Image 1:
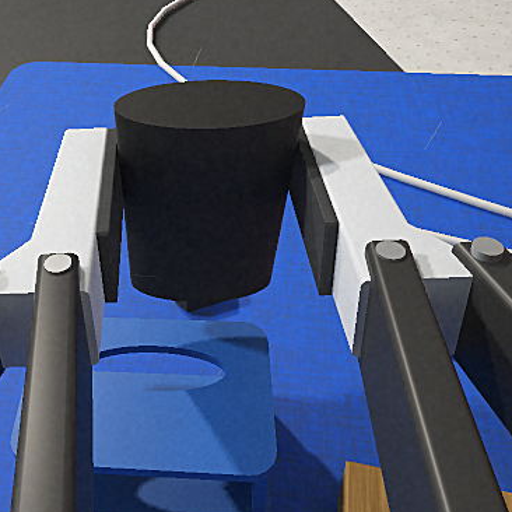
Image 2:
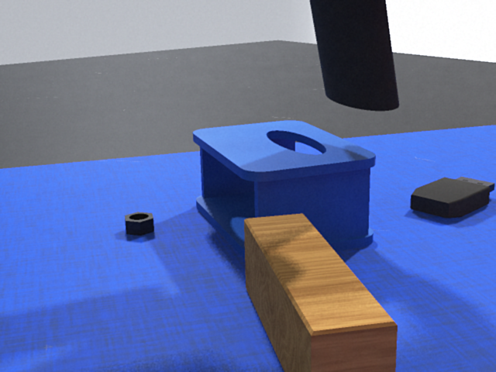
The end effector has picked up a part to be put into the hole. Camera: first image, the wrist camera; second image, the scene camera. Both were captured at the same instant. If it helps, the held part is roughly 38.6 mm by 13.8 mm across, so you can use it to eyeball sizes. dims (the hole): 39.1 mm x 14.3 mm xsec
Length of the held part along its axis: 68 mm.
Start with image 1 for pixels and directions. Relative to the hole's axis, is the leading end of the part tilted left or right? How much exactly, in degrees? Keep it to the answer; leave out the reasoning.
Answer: Left, 1°
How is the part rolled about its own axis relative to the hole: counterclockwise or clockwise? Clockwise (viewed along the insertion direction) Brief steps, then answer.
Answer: Across its leading end, its midline runs from [132, 280] to [268, 278]
Matched to the hole, that would run from [133, 276] to [269, 282]
So it's rolled about 4° counterclockwise
Answer: Counterclockwise
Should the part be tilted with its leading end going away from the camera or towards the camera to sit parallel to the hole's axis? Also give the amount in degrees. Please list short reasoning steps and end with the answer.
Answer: If it were straight, the part would be seen about 43° from end-on
It's seen about 31° from end-on
Its rear end leans 43 - 31 = 12° towards the camera, so its leading end points away from the camera
Answer: Towards, 12°
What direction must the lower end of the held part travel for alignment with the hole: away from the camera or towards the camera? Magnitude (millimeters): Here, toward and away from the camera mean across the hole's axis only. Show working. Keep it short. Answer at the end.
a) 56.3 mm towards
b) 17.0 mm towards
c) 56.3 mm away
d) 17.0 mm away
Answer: Image 1: leading end at [200, 279], hole at [153, 367]
Image 2: leading end at [360, 98], hole at [294, 141]
Let g be the gap along the axis, d the offset away from image 1's camera, and s the offset to the right in image 1
s ≈ 13.8 mm
In image 1 it looks 22.1 mm out along the axis: 0.59 g + 0.81 d - 0.05 s = 22.1
In image 2 it looks 13.9 mm out along the axis: 0.97 g + 0.11 d - 0.2 s = 13.9
Solving: g = 15.2 mm, d = 17.0 mm
Answer: b
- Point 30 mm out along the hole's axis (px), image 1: [147, 292]
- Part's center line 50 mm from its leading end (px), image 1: [206, 162]
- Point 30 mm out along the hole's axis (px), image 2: [294, 53]
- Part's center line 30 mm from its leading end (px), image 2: [346, 7]
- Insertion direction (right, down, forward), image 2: [0.02, 0.96, 0.29]
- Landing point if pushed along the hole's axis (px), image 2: [359, 143]
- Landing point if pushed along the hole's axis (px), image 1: [200, 316]
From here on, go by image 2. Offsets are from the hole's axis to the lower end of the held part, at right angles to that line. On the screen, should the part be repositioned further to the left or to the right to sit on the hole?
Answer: It should be repositioned further to the left.
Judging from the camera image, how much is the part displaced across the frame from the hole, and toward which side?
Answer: 21.7 mm toward the right
